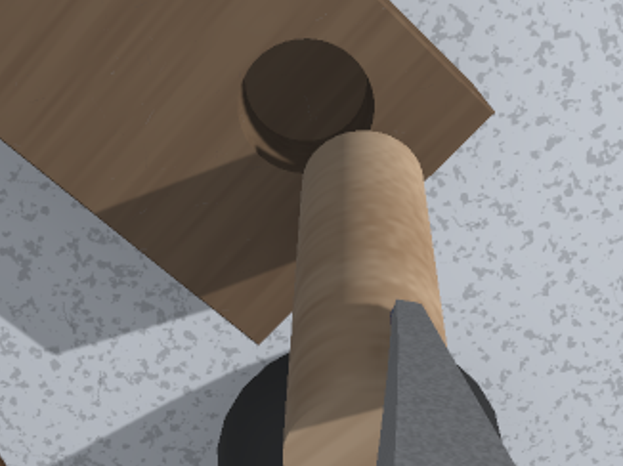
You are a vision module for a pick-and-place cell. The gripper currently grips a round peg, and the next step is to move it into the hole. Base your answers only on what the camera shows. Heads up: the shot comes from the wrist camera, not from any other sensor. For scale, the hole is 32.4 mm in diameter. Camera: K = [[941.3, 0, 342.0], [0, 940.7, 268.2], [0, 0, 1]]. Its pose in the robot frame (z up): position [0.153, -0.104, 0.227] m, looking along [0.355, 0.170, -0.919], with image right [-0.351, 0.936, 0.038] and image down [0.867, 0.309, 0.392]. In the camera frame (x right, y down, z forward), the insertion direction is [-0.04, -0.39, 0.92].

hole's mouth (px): [306, 107]
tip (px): [362, 185]
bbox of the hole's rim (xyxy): [237, 38, 373, 173]
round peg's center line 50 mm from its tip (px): [367, 312]
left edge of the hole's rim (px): [238, 115]
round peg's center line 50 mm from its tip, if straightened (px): [377, 266]
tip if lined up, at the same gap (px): [306, 112]
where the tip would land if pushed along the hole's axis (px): [361, 179]

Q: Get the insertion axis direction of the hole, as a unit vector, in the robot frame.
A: [0.00, 0.00, -1.00]

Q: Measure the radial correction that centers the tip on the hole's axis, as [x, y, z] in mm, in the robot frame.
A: [-12.1, -18.7, 0.0]

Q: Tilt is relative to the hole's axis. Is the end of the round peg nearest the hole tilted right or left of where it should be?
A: right

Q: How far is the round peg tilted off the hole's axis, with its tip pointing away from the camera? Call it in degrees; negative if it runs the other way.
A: -12

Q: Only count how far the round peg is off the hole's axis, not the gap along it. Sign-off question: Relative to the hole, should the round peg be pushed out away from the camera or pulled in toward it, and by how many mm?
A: In toward the camera, 19.1 mm

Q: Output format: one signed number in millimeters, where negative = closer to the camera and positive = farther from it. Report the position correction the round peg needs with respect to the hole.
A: -19.1

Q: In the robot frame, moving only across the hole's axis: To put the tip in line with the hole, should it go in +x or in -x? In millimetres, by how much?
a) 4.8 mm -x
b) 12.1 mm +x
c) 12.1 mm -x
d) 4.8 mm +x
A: c
